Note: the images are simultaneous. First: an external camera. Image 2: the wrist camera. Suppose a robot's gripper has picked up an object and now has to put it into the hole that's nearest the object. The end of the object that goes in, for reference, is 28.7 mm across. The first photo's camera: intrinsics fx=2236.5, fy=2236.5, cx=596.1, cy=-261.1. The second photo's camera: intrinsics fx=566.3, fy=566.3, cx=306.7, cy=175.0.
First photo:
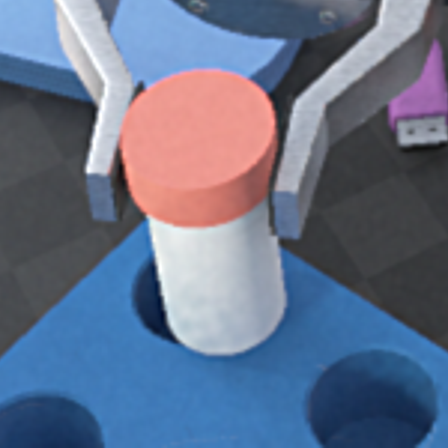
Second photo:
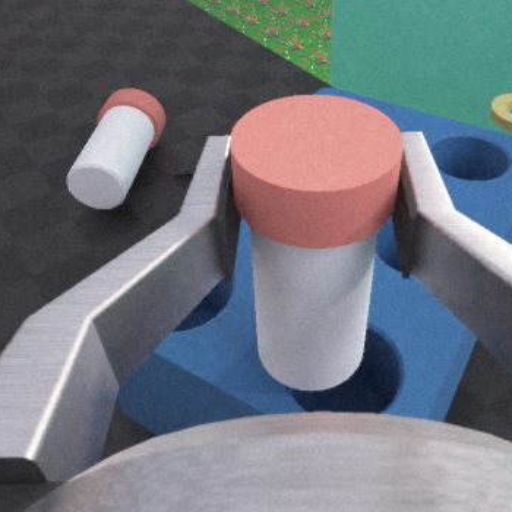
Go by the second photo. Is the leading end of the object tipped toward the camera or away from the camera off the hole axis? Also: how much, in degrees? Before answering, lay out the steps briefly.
If it were straight, the object would be seen about 36° from end-on
It's seen about 36° from end-on
Its top leans 36 - 36 = 0°
Answer: 0°
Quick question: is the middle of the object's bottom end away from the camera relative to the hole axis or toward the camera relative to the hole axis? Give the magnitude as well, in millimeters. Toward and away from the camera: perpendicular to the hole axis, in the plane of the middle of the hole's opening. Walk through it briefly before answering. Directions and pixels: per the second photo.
The second photo: leading end at (310, 345), hole at (342, 366)
The first photo: leading end at (226, 306), hole at (197, 288)
Let g be the gap along the axis, d the offset away from the second photo's camera, and s the offset to the right in the second photo
s ≈ -8.7 mm
In the second photo it looks 4.8 mm out along the axis: 0.56 g + 0.83 d + 0.04 s = 4.8
In the first photo it looks -5.5 mm out along the axis: 0.59 g - 0.75 d + 0.29 s = -5.5
Solving: g = 1.5 mm, d = 5.2 mm
Answer: Away, 5.2 mm
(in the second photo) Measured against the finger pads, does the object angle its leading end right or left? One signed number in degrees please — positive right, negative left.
-2
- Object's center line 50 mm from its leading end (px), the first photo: (205, 178)
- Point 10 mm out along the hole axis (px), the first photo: (194, 264)
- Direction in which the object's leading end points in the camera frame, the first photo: [-0.01, 0.76, 0.65]
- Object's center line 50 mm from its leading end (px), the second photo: (314, 205)
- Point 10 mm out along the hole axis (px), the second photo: (343, 343)
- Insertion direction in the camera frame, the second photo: [0.01, 0.79, 0.61]
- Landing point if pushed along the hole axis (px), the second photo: (310, 348)
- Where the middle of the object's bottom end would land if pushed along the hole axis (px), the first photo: (227, 310)
